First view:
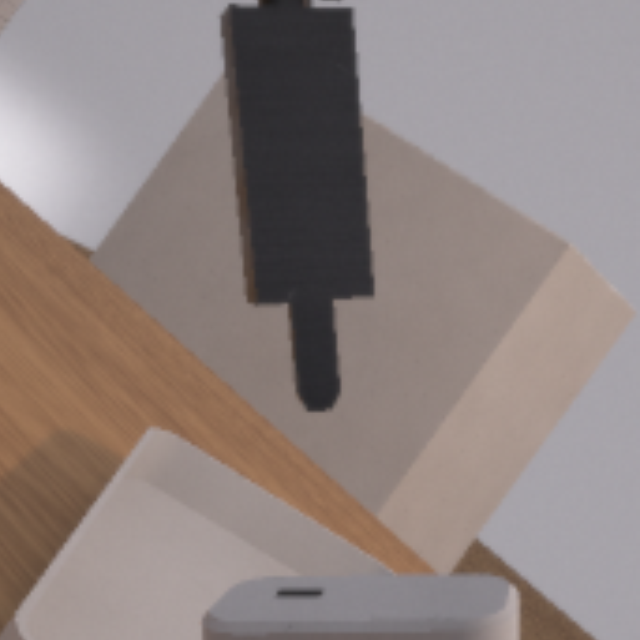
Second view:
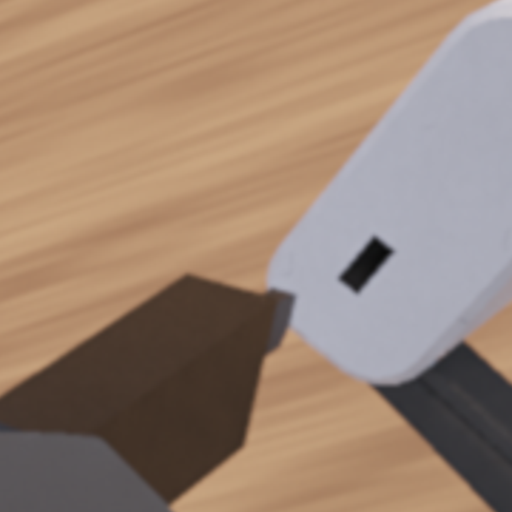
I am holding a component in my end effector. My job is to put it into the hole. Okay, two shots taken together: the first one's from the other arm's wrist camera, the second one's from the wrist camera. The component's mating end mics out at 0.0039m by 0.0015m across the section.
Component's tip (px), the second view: (287, 308)
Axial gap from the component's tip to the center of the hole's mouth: 17.8 mm
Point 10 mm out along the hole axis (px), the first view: (294, 491)
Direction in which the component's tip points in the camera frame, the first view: [0.05, 0.99, 0.15]
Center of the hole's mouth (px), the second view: (365, 265)
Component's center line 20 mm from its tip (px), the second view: (143, 413)
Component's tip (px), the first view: (319, 410)
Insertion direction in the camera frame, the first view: [0.01, 0.99, 0.14]
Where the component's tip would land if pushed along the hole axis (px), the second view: (393, 238)
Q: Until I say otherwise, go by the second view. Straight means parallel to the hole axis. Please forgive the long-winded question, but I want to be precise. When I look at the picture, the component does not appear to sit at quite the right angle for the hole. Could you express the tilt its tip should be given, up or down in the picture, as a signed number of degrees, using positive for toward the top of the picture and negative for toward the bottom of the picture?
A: -2°
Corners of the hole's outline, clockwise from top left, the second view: (374, 234), (396, 251), (357, 295), (336, 278)
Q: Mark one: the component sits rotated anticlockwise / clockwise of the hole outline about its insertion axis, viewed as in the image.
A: anticlockwise
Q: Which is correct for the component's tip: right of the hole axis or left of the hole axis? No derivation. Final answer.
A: Right
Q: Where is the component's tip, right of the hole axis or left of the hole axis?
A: Right
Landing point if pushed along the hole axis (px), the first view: (328, 593)
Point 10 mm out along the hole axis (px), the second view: (308, 303)
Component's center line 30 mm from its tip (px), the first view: (291, 80)
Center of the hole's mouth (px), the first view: (299, 593)
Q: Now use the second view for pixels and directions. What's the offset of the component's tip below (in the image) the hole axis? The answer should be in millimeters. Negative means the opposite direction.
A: -2.5
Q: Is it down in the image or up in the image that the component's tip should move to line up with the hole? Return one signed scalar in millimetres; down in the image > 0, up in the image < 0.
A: 2.5
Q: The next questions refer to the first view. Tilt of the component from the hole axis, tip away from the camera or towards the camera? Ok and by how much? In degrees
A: 0 degrees
